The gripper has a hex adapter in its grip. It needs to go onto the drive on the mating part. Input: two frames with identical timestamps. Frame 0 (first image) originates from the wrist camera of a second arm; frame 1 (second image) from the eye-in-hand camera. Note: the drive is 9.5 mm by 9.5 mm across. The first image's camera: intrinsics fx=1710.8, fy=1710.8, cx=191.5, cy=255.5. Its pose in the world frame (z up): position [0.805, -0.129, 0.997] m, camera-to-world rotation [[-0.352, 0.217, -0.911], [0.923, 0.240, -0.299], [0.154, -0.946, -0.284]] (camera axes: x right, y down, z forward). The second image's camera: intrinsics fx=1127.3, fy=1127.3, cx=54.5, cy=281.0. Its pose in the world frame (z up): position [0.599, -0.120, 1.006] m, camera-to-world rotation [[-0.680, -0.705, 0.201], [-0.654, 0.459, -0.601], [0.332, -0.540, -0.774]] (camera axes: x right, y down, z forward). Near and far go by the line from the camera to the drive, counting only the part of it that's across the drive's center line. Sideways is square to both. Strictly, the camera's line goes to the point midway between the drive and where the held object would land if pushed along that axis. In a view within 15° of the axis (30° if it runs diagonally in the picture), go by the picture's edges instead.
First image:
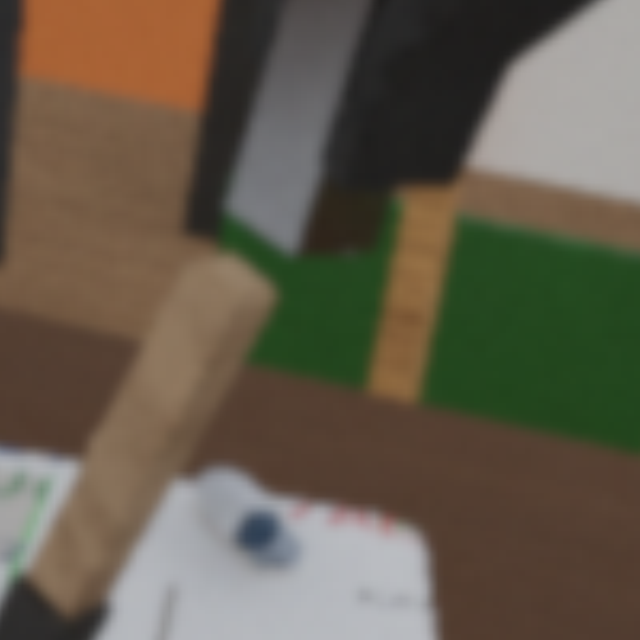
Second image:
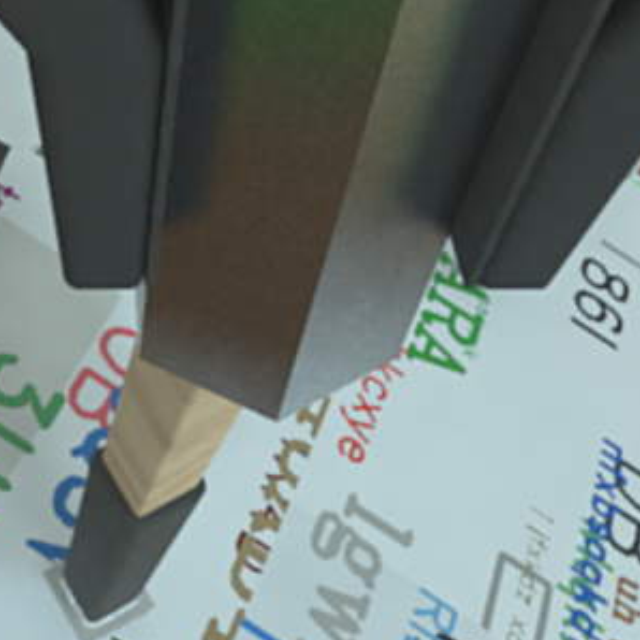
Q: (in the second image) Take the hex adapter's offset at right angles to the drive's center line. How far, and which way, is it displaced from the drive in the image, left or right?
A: 2.7 mm right
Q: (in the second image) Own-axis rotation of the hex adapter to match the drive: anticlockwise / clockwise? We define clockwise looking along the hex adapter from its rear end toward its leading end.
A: Anticlockwise
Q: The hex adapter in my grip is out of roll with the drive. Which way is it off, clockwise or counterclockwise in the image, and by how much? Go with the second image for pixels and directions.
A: Clockwise, by 29°.
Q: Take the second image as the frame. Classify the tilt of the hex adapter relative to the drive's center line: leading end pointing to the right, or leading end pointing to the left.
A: Right
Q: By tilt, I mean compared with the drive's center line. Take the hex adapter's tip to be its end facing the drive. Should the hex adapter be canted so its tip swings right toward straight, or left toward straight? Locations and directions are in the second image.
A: Left
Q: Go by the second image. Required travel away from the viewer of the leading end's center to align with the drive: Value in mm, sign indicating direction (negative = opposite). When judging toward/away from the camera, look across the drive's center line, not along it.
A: 4.3
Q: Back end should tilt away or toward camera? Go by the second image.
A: toward
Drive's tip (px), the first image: [236, 272]
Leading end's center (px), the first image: [305, 209]
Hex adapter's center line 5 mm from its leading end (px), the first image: [316, 177]
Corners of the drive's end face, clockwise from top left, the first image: [196, 258], [232, 249], [276, 286], [241, 296]
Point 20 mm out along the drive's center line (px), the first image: [307, 141]
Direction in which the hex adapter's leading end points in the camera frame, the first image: [-0.22, 0.79, 0.58]
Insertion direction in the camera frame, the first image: [-0.42, 0.79, 0.45]
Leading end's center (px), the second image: [259, 301]
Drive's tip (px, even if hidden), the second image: [224, 297]
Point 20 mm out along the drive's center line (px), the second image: [274, 181]
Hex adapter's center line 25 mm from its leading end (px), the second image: [319, 43]
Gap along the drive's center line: 10.5 mm
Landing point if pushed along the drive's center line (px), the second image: [233, 351]
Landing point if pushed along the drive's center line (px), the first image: [268, 276]
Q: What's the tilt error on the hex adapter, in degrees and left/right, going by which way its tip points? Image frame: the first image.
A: 9° right
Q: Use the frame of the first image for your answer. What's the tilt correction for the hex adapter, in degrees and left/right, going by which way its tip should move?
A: 9° left
